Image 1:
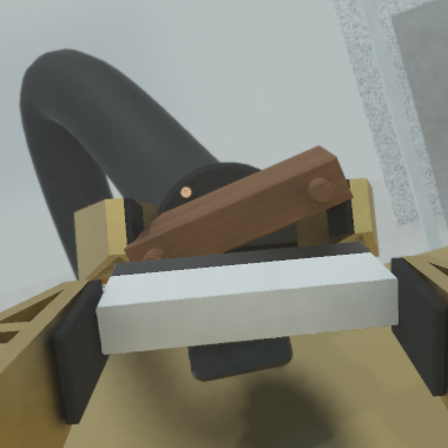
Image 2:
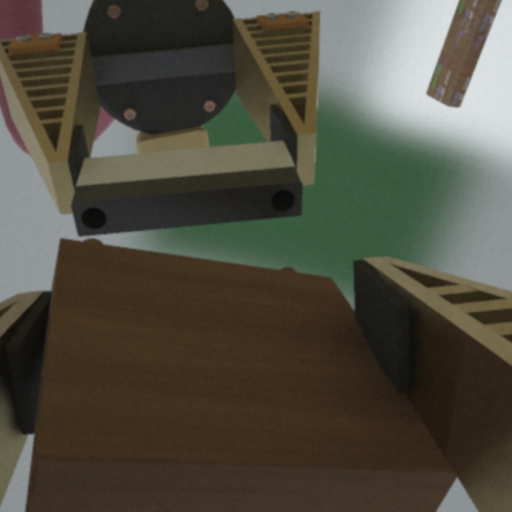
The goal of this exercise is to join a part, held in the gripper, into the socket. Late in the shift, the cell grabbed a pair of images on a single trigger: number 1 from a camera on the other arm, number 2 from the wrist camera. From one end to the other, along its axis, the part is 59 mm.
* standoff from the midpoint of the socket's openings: 12 mm
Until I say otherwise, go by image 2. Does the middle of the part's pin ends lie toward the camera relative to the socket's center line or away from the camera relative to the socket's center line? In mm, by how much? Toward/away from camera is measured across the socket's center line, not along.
away, 6 mm
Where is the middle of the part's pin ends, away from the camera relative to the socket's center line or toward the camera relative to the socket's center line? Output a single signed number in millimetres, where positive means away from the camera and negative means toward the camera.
6
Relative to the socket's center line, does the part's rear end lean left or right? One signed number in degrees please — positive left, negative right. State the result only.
-7
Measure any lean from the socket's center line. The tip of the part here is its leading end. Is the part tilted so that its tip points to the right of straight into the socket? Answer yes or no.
no
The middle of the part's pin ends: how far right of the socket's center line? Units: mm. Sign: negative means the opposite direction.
0
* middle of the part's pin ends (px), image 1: (235, 229)
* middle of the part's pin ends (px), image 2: (193, 262)
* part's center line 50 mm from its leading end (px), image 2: (247, 442)
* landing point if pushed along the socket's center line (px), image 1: (239, 244)
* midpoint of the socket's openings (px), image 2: (189, 209)
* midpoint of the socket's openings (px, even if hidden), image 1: (241, 272)
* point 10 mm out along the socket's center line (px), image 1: (238, 258)
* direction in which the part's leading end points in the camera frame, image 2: [-0.21, -0.46, 0.86]
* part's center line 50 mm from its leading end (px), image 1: (244, 198)
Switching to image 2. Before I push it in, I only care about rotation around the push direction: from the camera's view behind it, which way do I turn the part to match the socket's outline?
Counterclockwise
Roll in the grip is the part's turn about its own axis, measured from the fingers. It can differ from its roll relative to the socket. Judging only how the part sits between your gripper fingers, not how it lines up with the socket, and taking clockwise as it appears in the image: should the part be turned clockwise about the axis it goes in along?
No
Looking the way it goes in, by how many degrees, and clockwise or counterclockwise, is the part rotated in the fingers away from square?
It's rotated 20° clockwise away from square.
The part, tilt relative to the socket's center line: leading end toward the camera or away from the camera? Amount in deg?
away, 4 degrees
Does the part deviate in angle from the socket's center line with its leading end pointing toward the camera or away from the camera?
away
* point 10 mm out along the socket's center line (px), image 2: (191, 232)
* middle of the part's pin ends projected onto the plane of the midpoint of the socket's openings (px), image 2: (191, 232)
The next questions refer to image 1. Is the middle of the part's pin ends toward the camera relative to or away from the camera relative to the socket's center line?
toward
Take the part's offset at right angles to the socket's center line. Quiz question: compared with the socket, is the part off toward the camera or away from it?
Toward it
